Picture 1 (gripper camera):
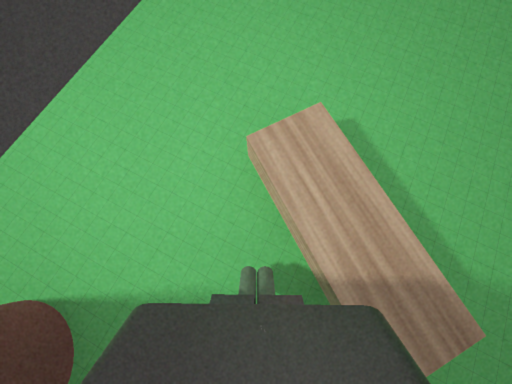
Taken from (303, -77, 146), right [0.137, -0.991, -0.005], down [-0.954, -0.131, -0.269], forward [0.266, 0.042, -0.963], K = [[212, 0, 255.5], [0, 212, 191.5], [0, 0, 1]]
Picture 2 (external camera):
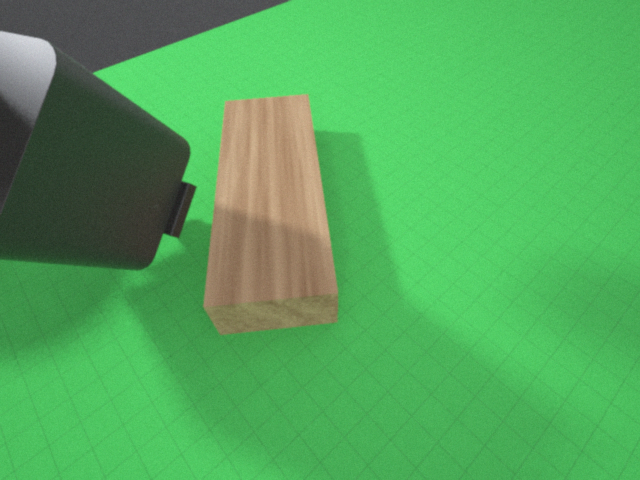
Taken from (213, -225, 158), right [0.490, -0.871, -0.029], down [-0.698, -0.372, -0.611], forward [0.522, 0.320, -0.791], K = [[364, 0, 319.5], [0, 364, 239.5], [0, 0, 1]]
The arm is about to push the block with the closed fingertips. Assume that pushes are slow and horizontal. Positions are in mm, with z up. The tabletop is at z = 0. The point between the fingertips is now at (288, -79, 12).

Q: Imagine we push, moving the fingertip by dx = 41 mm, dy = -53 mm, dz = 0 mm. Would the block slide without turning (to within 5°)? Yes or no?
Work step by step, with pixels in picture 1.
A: The push goes from (256, 276) to (349, 220).
In picture 1, it goes mostly right.
The center of mass is at (341, 226).
The push's line passes through the center of mass.
Pushing right, through the center of mass, slides it with almost no turn.
Answer: Yes

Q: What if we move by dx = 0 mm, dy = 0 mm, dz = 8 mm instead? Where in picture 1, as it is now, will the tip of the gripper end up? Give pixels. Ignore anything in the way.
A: (256, 278)

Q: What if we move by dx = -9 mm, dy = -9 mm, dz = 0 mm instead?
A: (270, 296)

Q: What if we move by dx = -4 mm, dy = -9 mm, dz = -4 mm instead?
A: (270, 284)

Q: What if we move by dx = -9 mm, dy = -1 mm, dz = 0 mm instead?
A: (256, 292)
